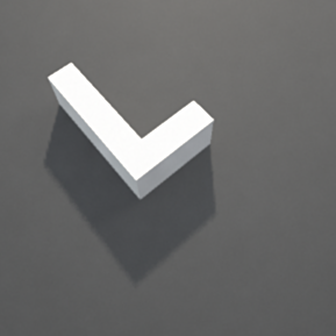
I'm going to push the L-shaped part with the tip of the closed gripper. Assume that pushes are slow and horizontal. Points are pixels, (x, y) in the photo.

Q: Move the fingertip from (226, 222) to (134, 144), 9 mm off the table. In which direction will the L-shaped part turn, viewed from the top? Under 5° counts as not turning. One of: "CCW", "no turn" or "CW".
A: no turn
